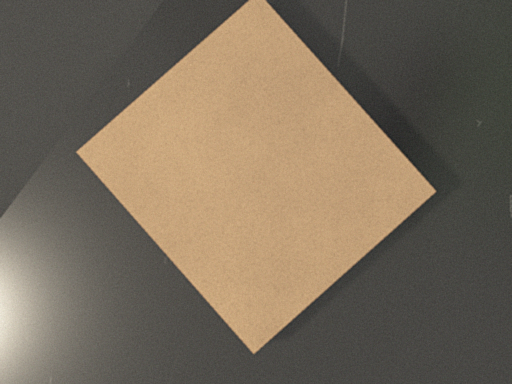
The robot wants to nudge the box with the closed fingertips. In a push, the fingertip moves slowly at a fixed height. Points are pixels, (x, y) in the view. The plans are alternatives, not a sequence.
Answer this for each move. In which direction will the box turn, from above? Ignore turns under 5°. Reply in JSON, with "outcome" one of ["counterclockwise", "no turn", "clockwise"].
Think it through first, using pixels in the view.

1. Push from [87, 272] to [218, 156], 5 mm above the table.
Center of mass: [256, 173]
Looking along the push, its line passes 20 mm left of the center of mass.
Pushing on the left turns it clockwise.
Answer: {"outcome": "clockwise"}

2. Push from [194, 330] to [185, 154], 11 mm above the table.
Center of mass: [256, 173]
Looking along the push, its line passes 35 mm left of the center of mass.
Pushing on the left turns it clockwise.
Answer: {"outcome": "clockwise"}

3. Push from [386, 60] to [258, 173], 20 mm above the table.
Center of mass: [256, 173]
Looking along the push, its line passes 1 mm left of the center of mass.
That leaves almost no lever to turn it.
Answer: {"outcome": "no turn"}

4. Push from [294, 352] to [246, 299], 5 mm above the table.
Center of mass: [256, 173]
Looking along the push, its line passes 46 mm left of the center of mass.
Pushing on the left turns it clockwise.
Answer: {"outcome": "clockwise"}

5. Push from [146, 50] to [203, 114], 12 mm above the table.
Center of mass: [256, 173]
The line of the push goes through the center of mass.
That leaves almost no lever to turn it.
Answer: {"outcome": "no turn"}

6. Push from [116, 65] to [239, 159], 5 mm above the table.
Center of mass: [256, 173]
Looking along the push, its line passes 1 mm left of the center of mass.
That leaves almost no lever to turn it.
Answer: {"outcome": "no turn"}
